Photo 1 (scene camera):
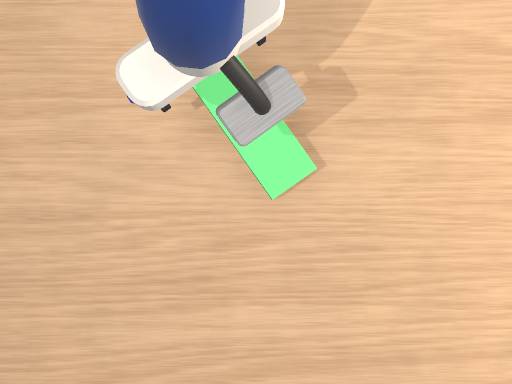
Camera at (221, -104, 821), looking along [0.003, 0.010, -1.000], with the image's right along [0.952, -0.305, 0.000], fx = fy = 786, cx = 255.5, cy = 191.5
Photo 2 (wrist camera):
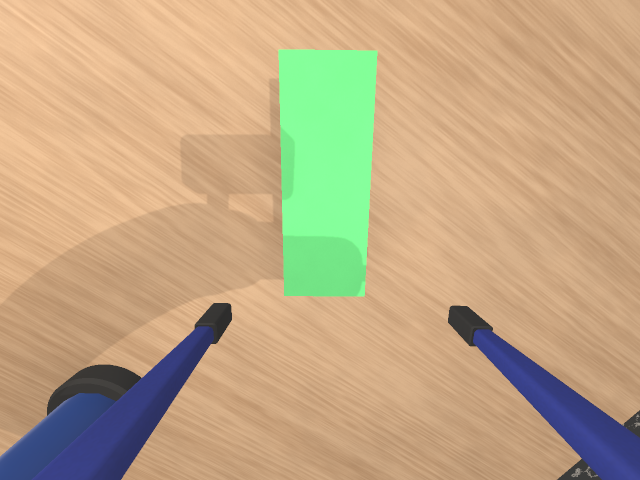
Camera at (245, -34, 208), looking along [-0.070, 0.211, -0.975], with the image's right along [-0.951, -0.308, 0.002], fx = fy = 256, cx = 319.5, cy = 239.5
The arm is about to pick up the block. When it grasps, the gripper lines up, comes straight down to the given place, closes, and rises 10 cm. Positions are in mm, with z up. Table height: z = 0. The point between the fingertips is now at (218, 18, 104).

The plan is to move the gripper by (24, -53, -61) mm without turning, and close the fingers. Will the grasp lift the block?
Yes.
